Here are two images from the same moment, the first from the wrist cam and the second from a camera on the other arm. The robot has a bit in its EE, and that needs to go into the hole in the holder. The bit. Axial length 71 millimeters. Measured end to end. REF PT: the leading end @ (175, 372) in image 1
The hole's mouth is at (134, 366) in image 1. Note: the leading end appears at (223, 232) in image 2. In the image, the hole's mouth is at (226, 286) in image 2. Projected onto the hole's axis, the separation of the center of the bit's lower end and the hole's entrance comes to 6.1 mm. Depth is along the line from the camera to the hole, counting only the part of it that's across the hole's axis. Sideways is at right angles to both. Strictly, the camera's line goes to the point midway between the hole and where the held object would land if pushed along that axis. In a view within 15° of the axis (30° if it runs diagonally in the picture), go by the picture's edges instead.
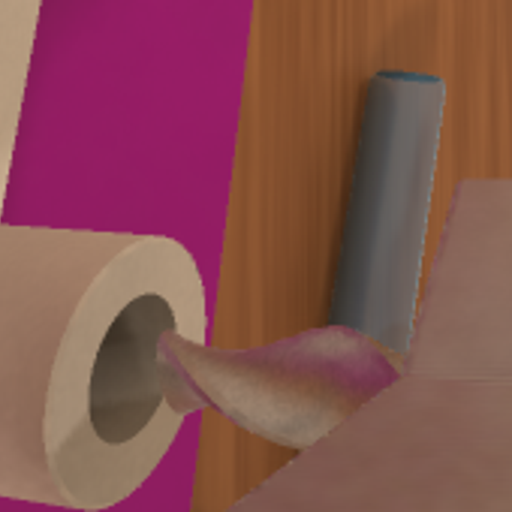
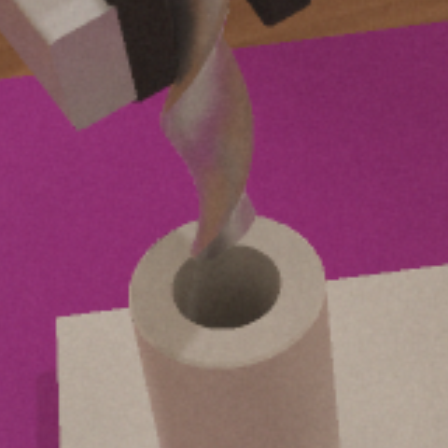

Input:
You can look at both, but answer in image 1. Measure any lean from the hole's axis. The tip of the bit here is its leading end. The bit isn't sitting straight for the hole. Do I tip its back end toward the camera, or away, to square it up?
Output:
Toward
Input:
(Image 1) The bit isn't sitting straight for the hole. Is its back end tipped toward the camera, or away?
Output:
Away
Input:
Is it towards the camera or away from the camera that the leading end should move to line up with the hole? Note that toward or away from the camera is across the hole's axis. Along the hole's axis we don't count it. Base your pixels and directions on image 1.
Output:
away
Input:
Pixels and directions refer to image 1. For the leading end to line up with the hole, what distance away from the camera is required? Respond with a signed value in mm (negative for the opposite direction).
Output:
2
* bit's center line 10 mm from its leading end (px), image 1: (273, 381)
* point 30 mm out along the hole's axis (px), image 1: (424, 400)
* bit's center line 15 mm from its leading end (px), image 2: (208, 132)
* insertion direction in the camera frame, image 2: [0.06, 0.68, 0.73]
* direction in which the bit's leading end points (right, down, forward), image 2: [0.05, 0.65, 0.76]
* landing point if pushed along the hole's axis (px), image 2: (229, 271)
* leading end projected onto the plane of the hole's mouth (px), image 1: (120, 365)
